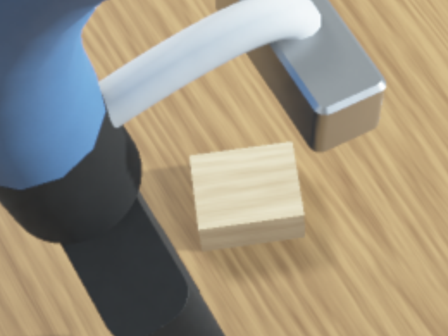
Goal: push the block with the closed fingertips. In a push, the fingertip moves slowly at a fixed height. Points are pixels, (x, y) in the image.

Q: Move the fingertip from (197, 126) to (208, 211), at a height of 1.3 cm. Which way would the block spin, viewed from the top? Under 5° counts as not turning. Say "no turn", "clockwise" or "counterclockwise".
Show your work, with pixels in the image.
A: In the image, it goes mostly down.
The center of mass is at (247, 196).
The push's line passes left of the center of mass.
Pushing down, left of the center of mass, turns it counterclockwise.
Answer: counterclockwise
